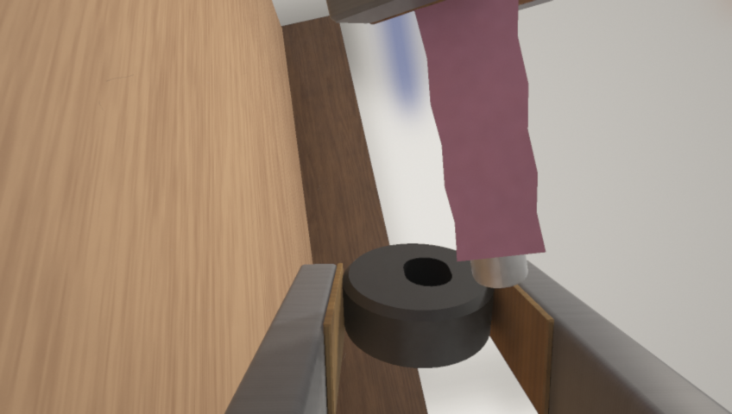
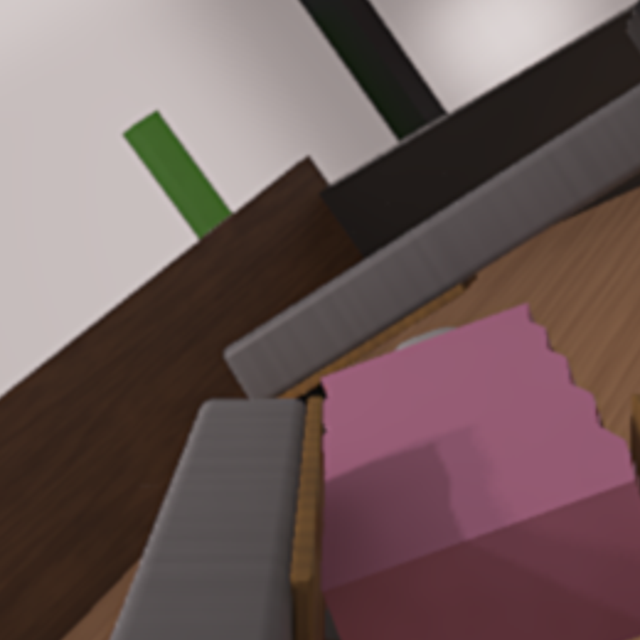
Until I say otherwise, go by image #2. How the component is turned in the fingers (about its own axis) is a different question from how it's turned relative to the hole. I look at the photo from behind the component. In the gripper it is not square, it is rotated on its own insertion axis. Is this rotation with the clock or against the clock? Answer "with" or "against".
against

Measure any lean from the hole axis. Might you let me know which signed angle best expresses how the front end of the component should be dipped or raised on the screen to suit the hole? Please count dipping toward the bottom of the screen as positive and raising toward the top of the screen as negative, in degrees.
+11°

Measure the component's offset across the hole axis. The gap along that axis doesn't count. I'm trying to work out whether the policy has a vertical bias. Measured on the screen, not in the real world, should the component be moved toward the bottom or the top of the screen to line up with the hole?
Bottom

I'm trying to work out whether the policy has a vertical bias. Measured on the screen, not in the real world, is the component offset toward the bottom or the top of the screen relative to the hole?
Top

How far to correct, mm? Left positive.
15.4 mm

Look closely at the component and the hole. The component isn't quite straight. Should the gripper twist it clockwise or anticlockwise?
anticlockwise

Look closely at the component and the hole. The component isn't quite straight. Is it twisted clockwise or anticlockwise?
clockwise

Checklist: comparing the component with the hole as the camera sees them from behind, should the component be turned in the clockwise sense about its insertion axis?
No

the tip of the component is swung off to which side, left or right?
left

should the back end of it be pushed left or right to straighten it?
left

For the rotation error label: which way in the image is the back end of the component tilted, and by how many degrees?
Right, 4°
